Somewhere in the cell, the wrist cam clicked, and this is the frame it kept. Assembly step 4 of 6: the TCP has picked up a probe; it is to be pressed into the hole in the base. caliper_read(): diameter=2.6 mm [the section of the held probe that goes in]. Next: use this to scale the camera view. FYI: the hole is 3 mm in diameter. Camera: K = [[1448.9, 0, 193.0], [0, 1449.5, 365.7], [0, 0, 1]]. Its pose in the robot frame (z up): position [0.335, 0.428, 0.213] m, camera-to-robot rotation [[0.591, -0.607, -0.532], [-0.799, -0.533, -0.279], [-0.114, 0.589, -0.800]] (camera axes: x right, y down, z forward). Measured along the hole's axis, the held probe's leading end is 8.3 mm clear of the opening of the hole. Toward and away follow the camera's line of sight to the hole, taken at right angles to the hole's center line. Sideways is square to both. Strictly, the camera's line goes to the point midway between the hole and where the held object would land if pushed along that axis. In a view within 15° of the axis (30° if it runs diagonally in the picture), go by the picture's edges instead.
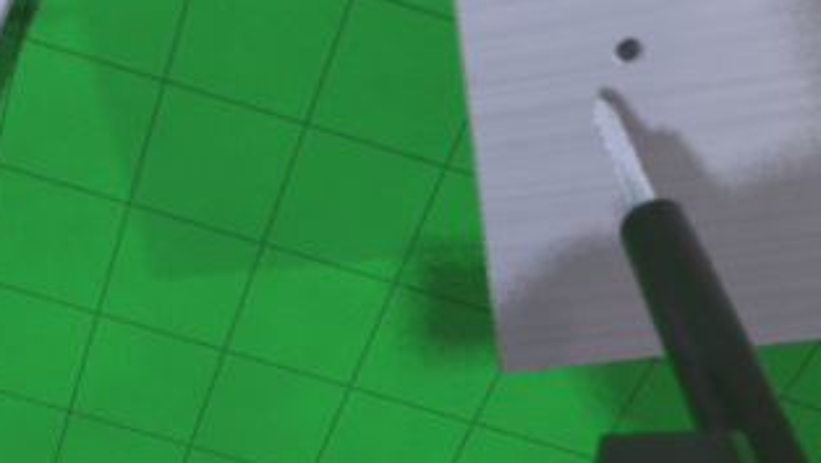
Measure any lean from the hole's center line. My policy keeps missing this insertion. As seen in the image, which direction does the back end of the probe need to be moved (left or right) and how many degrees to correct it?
Left, 4 degrees
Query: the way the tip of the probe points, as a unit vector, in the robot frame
[-0.05, 0.06, -1.00]
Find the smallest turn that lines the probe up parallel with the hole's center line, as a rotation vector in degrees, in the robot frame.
[-4, -3, 0]
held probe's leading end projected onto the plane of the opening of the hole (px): (591, 71)
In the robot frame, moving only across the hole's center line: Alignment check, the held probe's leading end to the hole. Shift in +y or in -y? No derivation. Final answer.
-y
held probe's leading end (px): (598, 100)
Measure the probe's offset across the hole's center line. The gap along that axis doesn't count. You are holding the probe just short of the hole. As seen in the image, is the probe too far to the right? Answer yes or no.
No
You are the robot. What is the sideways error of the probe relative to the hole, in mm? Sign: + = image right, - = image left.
-4.9 mm
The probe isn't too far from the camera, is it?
Yes, it is.
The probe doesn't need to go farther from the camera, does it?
No, it doesn't.
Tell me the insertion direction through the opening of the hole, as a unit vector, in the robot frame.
[0.00, 0.00, -1.00]
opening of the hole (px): (628, 51)
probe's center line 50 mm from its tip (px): (702, 336)
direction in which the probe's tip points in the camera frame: [0.03, -0.59, 0.81]
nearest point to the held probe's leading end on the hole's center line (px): (637, 80)
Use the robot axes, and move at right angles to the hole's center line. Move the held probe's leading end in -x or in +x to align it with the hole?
+x
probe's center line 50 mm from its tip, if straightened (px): (656, 336)
